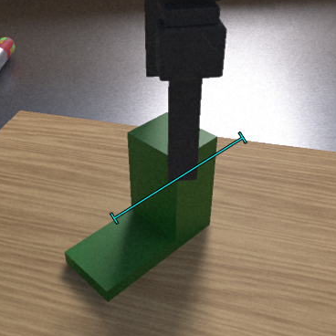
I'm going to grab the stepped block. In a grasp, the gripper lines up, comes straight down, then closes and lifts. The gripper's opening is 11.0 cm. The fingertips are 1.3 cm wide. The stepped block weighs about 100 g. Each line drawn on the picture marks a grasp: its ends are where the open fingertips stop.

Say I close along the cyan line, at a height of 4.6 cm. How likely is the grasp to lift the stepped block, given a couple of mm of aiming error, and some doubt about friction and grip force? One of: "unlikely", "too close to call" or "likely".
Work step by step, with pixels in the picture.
Open fingertips: (114, 218) and (242, 137)
Way in: clear.
The fingers overlap it by 2.3 cm from their tips.
Width at the pads: 3.2 cm
Once gripped, the pads press on it head-on.
Weight: about 100 g
Center of mass: (162, 193), 1.4 cm horizontally from the middle of where it's gripped
The pads can hold that.
Answer: likely
